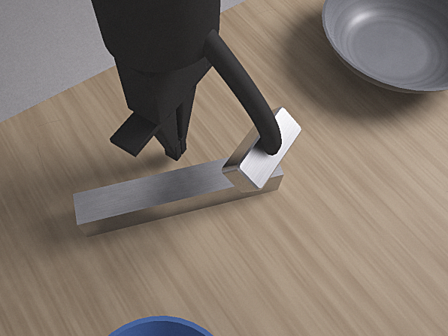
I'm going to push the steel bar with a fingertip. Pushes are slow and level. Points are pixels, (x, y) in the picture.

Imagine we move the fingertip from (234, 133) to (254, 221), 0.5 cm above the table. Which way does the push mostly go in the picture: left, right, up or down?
down

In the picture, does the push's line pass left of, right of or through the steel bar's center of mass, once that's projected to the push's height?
Right of it

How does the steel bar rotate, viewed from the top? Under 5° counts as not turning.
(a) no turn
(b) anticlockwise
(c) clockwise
c
